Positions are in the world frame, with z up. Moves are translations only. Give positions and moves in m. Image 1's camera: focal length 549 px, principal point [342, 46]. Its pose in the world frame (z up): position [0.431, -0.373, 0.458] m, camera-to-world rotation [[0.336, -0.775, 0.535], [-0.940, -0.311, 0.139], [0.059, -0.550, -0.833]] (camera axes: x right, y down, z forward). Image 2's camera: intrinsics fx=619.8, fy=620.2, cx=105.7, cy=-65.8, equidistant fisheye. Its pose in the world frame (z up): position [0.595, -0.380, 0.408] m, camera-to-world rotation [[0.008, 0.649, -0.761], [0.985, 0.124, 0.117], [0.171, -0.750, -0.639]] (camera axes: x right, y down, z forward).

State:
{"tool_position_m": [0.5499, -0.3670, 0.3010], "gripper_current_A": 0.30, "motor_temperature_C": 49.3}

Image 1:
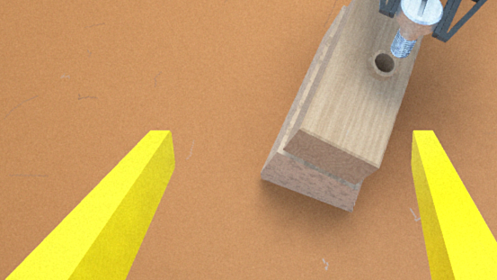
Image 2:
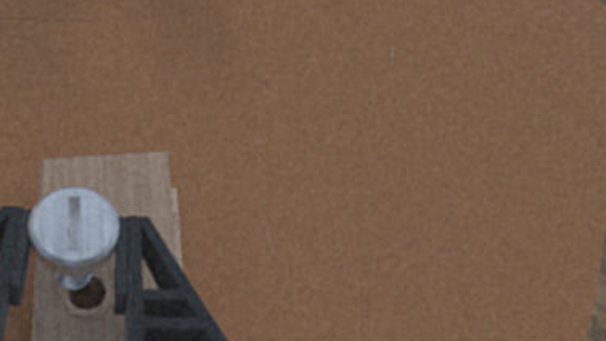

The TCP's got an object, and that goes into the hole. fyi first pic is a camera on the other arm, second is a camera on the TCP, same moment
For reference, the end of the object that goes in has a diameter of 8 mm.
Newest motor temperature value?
49.3 C
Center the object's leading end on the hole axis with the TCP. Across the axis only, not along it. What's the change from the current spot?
[0.0005, 0.0009, 0.0003]
